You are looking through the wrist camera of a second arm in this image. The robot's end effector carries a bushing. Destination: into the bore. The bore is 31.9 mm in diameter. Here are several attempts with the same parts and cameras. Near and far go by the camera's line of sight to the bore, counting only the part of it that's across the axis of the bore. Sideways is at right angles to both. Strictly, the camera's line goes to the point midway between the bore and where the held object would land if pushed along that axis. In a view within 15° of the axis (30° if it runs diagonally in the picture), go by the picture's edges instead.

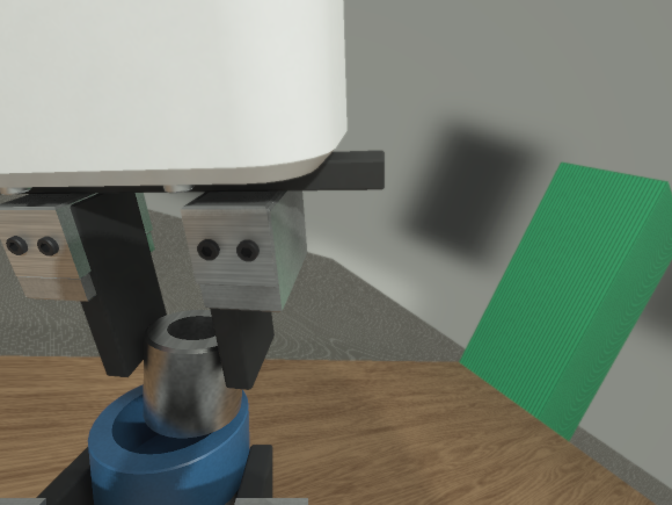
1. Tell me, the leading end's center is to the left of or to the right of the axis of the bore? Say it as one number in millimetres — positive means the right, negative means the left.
5.6

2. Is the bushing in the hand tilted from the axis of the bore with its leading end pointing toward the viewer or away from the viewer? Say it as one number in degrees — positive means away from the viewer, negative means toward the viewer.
2

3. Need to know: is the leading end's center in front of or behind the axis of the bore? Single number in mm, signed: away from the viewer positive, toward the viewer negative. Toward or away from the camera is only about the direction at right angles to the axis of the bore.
-2.9
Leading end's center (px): x=194, y=404
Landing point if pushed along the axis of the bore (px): x=194, y=414
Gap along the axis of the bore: 3.2 mm

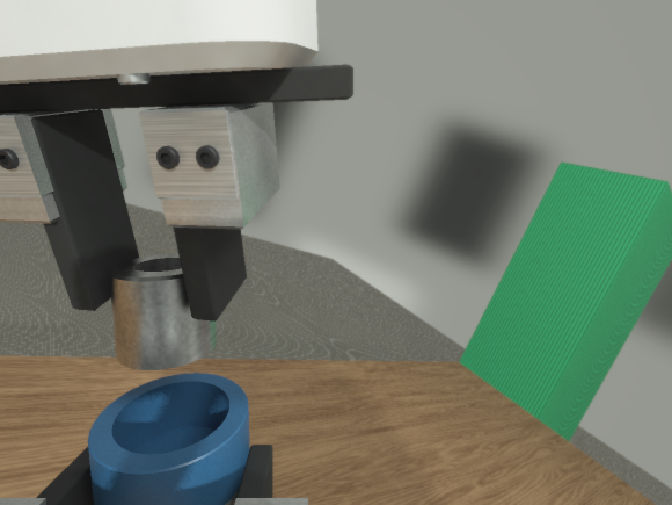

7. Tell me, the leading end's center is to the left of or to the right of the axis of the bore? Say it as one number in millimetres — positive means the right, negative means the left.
0.0

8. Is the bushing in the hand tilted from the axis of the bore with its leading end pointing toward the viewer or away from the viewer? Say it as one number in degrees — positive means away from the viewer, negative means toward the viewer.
0

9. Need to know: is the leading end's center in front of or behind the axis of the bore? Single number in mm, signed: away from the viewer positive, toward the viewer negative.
0.0
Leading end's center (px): x=169, y=344
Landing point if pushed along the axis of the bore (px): x=173, y=412
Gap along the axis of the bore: 20.9 mm

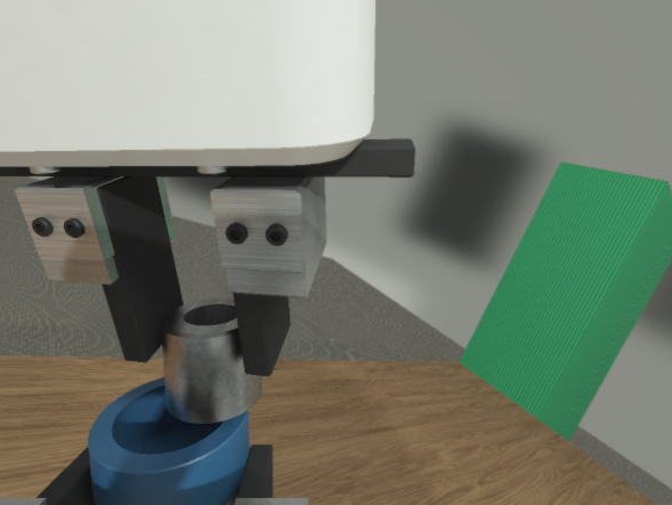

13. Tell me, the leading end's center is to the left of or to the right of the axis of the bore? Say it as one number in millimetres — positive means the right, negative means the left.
11.8

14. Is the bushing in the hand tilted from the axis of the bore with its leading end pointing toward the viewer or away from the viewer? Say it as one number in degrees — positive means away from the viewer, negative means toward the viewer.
0

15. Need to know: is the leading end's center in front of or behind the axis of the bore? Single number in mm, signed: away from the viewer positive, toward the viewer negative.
-4.2
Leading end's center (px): x=215, y=391
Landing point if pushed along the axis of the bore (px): x=216, y=412
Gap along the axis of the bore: 6.5 mm

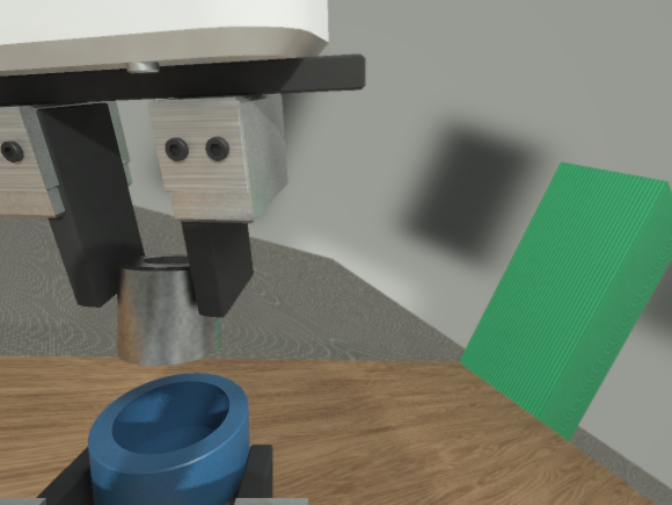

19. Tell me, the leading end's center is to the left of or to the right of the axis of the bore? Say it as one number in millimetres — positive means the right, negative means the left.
0.6

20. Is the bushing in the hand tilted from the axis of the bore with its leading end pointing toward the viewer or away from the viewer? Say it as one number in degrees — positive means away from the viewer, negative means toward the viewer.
-5

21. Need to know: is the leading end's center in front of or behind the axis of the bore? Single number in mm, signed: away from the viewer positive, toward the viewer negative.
-3.4
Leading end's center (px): x=172, y=344
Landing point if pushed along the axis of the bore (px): x=176, y=419
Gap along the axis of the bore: 22.3 mm

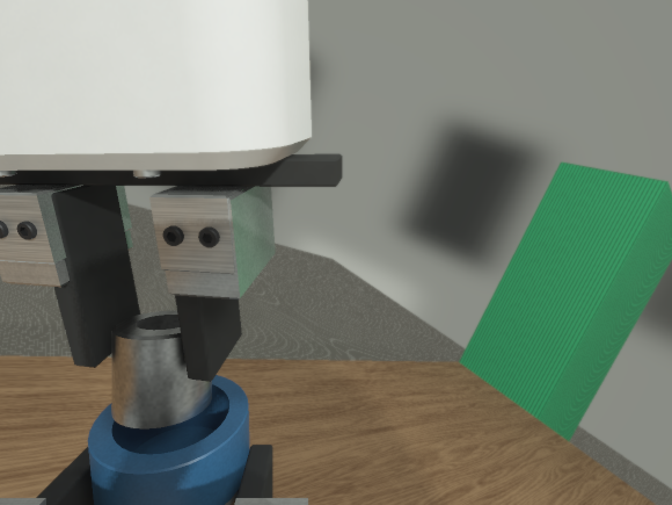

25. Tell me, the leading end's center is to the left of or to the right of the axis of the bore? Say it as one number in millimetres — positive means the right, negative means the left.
-2.4

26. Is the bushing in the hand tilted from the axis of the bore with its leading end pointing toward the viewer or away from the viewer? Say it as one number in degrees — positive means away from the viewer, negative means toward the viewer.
-6

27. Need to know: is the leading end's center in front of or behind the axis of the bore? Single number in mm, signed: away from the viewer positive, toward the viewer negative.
1.2
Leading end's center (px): x=164, y=401
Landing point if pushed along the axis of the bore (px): x=164, y=411
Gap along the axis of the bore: 3.2 mm

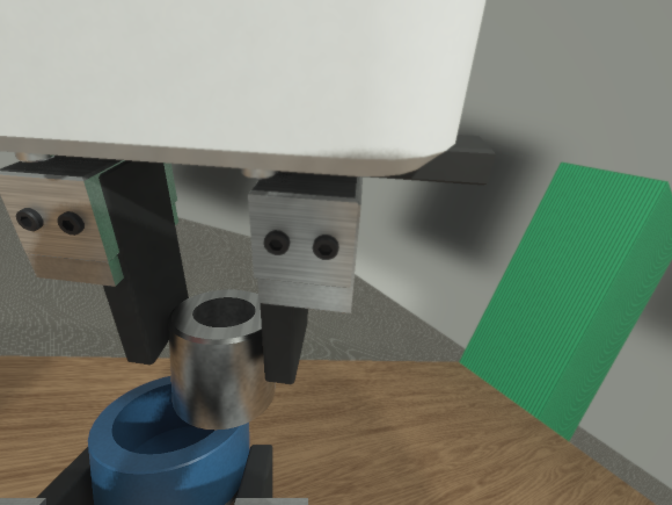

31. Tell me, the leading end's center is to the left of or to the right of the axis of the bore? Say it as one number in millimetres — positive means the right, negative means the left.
14.0

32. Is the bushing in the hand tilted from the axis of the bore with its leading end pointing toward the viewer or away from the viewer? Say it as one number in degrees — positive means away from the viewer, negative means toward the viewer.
7

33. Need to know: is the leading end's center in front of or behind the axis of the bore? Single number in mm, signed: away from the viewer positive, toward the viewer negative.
-11.4
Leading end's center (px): x=225, y=389
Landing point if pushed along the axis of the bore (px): x=226, y=427
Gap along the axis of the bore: 11.2 mm

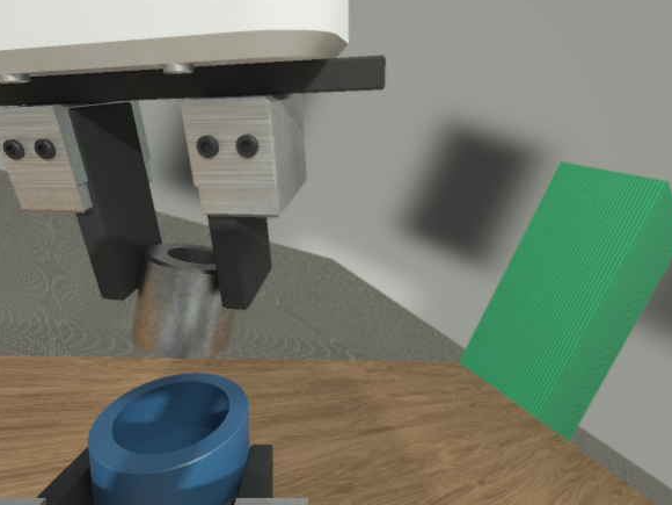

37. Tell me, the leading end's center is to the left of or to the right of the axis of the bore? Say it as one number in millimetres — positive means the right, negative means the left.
3.7

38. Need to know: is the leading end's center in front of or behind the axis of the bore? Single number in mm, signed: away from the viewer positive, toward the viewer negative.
0.4
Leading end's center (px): x=182, y=334
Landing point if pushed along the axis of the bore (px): x=187, y=408
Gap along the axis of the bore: 23.3 mm

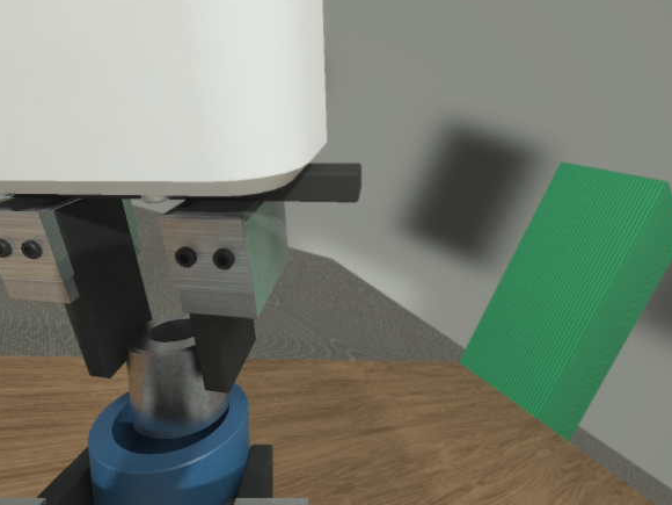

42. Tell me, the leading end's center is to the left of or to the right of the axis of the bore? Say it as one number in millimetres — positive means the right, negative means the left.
2.6

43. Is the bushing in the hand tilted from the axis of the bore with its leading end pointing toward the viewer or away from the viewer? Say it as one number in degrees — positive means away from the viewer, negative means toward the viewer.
-1
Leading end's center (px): x=183, y=405
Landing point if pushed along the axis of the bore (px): x=183, y=410
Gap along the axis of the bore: 1.6 mm
